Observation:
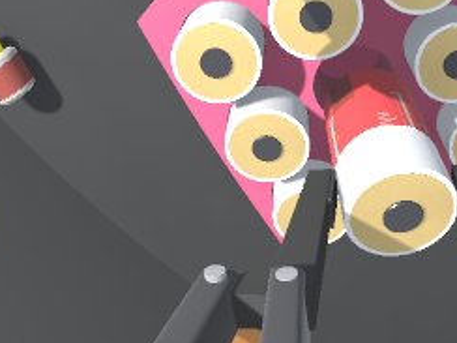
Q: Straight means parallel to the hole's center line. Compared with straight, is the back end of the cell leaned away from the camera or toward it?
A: Away from the camera
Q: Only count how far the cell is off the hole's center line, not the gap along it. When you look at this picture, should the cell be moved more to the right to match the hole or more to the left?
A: left
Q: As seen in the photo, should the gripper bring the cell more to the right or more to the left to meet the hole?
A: It should bring it more to the left.
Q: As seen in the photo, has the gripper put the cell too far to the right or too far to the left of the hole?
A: It has put it too far to the right.
